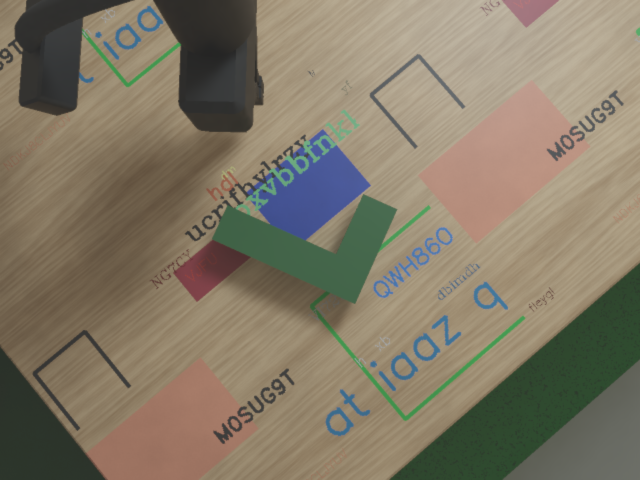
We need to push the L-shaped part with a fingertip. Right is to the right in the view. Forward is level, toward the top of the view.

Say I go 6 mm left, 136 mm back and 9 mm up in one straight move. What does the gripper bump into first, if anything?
Nothing
